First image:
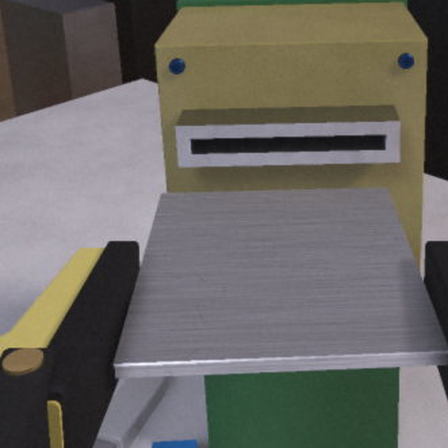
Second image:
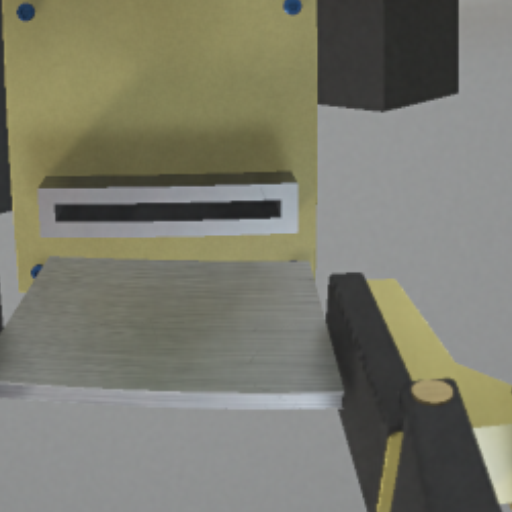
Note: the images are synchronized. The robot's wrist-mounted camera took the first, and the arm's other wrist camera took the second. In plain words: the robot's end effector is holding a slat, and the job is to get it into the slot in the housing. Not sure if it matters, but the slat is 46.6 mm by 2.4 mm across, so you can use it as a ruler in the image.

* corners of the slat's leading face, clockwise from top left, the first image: (161, 192), (387, 186), (386, 197), (161, 203)
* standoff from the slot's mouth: 29.0 mm
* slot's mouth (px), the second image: (167, 212)
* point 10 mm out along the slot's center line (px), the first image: (287, 162)
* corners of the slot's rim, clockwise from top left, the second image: (54, 203), (281, 199), (281, 218), (55, 222)
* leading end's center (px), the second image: (178, 266)
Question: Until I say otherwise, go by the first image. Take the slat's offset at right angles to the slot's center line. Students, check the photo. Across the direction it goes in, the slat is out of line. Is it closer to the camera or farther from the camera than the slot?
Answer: Closer
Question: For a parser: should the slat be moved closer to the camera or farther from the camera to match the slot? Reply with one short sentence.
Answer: It should be moved farther from the camera.
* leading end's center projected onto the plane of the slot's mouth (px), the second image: (179, 219)
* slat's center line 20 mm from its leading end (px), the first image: (277, 248)
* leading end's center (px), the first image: (275, 194)
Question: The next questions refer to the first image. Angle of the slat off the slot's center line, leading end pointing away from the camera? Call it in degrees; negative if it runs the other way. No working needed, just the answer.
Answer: 0
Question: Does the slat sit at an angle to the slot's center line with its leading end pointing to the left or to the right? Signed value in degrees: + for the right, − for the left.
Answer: -3
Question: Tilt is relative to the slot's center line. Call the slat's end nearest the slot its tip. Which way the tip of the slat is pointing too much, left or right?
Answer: It points too much to the left.
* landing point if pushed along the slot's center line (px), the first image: (278, 138)
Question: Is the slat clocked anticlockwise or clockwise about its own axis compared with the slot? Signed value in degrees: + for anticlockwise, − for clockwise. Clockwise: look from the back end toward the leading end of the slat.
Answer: -1
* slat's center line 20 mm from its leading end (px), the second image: (170, 309)
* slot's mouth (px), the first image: (288, 144)
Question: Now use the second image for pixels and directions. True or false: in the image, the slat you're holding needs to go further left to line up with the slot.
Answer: True
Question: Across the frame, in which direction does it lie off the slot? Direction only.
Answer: right
